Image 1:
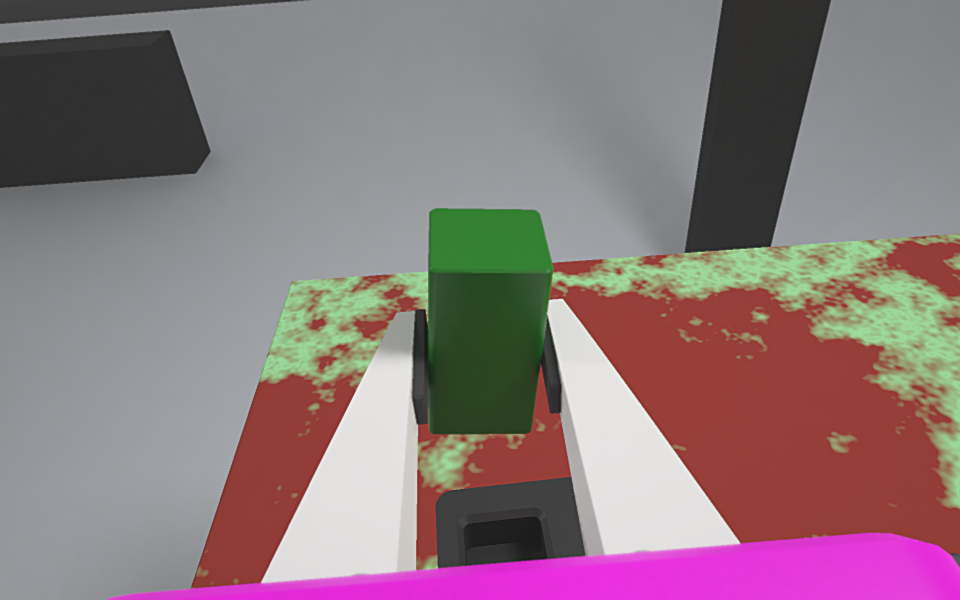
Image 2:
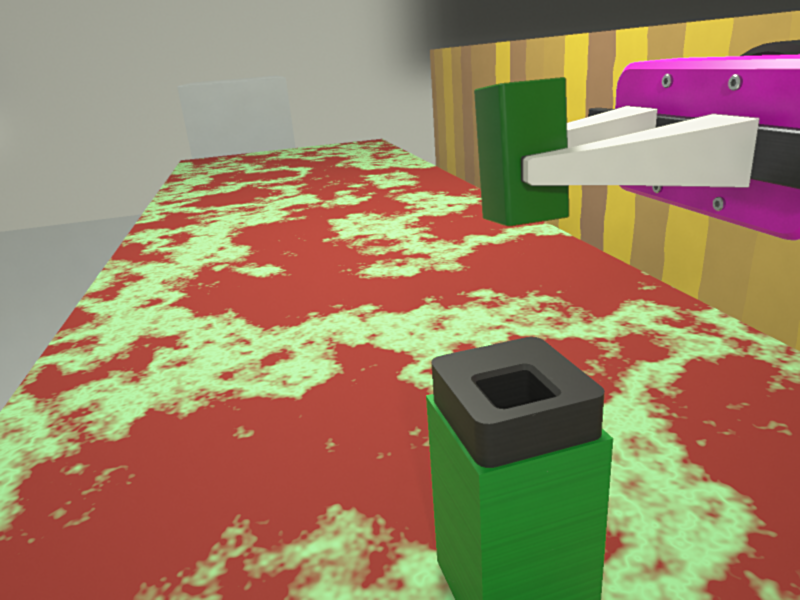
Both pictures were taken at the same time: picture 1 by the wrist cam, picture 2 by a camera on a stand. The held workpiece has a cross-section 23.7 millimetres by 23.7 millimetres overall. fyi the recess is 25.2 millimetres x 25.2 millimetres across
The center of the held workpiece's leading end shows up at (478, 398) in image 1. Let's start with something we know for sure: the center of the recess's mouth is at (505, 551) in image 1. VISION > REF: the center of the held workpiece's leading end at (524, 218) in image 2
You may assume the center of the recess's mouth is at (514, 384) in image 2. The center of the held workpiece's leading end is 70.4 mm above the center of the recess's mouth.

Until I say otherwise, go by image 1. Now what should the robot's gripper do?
Tilt the held workpiece's upper end 6 degrees to the left, pivoting on its tip. Turn it 2 degrees anticlockwise, as seen from its upper end. Move the held workpiece 3.9 mm to the right and 2.0 mm further from the camera. Then push it straight in.

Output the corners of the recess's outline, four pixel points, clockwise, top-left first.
(462, 520), (539, 511), (553, 585), (467, 595)

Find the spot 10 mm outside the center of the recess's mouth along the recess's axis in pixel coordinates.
(504, 533)

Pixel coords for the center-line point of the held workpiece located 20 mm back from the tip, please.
(482, 334)

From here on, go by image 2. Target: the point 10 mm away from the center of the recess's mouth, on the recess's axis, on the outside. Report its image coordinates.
(514, 363)

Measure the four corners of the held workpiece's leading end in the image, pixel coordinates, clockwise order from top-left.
(482, 218), (538, 210), (569, 217), (508, 226)

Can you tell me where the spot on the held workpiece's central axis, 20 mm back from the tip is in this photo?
(521, 160)

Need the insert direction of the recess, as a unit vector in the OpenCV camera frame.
[0.07, 0.92, 0.38]

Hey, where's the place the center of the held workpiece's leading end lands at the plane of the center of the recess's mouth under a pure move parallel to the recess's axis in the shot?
(523, 388)

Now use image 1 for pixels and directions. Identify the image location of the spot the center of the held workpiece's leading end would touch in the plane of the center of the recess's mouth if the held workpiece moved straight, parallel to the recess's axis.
(493, 558)

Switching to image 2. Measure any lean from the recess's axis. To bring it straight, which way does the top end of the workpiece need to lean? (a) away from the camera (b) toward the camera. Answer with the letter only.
b

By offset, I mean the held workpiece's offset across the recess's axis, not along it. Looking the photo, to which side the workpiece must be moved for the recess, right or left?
Left

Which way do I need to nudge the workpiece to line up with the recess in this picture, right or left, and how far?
Left, 3.5 mm
